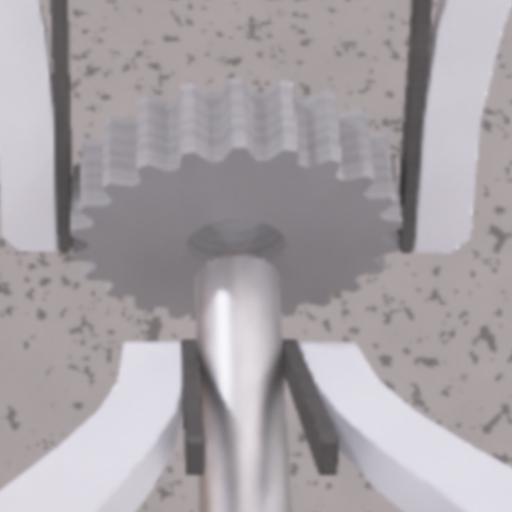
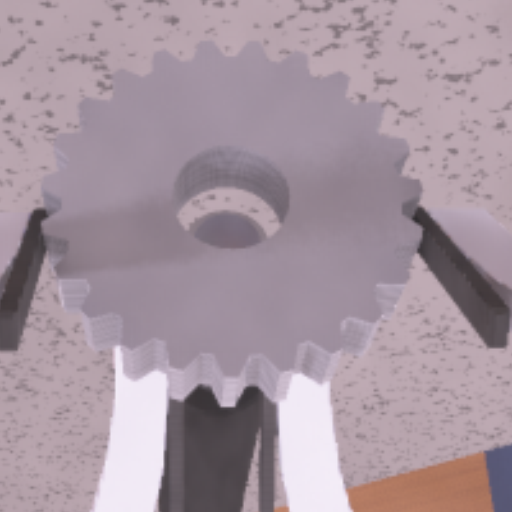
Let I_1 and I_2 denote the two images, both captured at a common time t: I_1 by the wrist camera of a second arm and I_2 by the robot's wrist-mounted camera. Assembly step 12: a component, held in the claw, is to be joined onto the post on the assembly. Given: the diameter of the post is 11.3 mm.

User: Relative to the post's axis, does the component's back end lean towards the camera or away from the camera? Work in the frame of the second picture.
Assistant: Towards

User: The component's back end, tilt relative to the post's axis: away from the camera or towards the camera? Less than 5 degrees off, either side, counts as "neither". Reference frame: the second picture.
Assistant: neither

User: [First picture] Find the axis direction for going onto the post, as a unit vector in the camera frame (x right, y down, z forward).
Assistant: [0.00, 0.89, -0.46]

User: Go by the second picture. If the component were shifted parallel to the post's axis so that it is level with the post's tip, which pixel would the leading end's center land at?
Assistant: (226, 248)

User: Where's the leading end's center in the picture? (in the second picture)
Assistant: (227, 235)

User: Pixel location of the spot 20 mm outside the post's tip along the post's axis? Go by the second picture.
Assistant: (235, 159)

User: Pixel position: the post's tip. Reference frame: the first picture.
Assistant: (236, 270)

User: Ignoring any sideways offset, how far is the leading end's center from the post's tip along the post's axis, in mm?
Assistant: 3.4 mm

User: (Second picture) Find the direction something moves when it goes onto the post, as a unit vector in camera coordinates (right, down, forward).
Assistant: [0.01, 0.47, 0.88]

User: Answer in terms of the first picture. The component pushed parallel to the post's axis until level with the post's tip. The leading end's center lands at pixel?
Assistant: (235, 268)

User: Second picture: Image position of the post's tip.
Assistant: (226, 243)

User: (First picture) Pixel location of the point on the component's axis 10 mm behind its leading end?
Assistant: (232, 185)

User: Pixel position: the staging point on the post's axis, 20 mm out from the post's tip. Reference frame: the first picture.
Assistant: (232, 152)

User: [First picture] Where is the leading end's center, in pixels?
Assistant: (235, 247)

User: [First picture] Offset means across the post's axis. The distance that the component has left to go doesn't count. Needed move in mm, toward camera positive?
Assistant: -0.7 mm

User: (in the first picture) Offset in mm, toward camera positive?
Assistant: 0.7 mm
